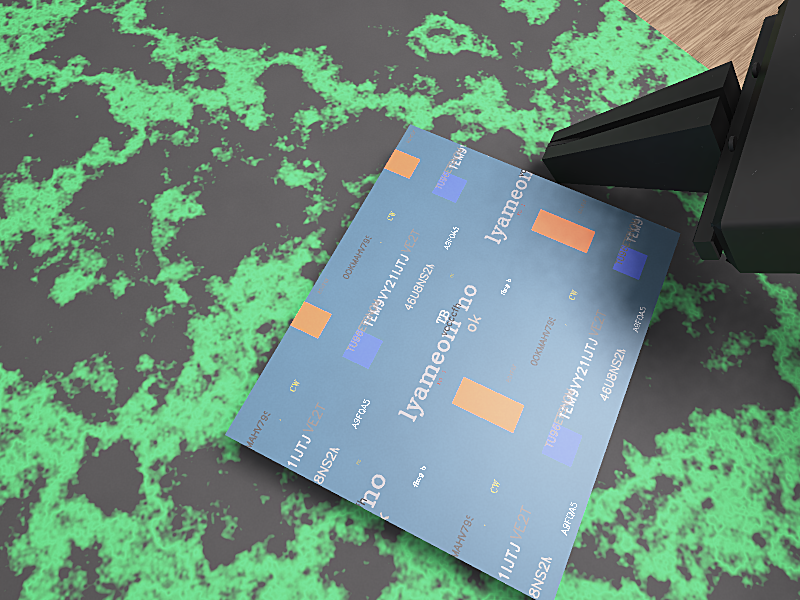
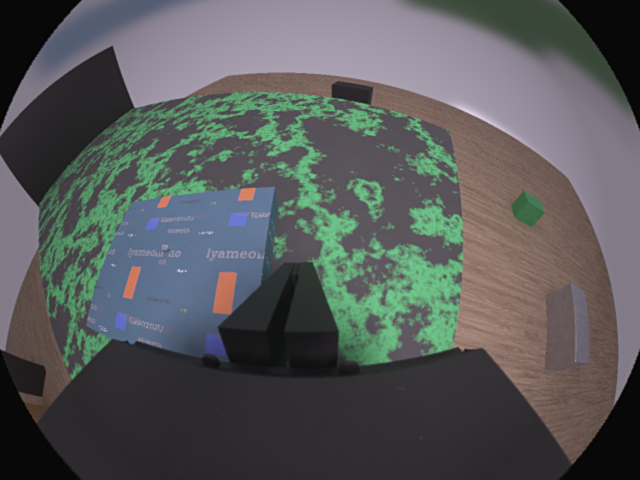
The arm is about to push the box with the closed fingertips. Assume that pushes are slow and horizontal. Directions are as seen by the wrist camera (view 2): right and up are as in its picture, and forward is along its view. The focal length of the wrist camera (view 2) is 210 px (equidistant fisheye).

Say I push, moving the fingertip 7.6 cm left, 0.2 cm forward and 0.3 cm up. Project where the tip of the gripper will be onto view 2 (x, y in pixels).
(188, 264)

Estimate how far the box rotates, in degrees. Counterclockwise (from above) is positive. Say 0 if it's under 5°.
0

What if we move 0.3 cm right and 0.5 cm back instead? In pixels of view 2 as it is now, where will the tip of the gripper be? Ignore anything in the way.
(303, 276)

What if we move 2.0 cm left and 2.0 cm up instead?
(265, 239)

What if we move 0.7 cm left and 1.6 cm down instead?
(288, 300)

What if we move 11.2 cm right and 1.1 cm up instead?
(466, 252)
